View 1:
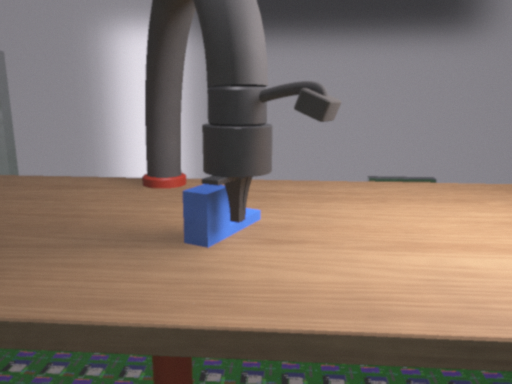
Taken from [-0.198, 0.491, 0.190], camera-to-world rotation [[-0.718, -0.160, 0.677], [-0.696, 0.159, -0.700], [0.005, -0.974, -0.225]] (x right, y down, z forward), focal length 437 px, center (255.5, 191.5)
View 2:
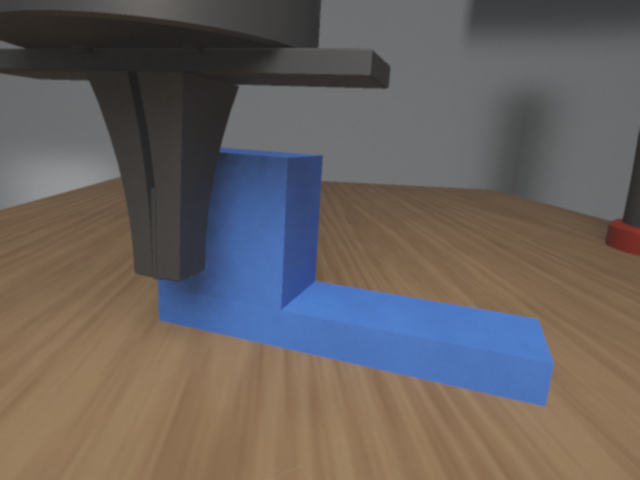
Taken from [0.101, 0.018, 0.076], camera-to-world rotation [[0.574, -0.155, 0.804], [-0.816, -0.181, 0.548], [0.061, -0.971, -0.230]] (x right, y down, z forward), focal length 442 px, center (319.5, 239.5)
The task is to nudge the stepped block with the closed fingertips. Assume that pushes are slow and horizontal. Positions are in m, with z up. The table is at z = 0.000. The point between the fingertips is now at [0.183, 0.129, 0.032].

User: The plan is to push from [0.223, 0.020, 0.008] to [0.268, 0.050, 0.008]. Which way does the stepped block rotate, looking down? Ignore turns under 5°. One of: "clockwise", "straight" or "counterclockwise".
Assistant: counterclockwise
